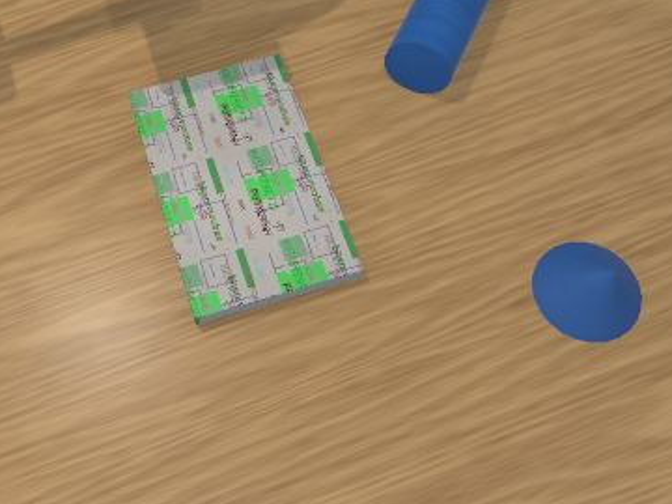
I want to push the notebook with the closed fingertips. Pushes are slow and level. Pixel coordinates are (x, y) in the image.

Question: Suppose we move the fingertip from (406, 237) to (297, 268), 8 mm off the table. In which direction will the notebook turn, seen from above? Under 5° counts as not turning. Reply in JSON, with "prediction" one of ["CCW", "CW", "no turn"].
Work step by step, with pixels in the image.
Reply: In the image, it goes mostly left.
The center of mass is at (239, 181).
The push's line passes below the center of mass.
Pushing left, below the center of mass, turns it clockwise.
Answer: {"prediction": "CW"}
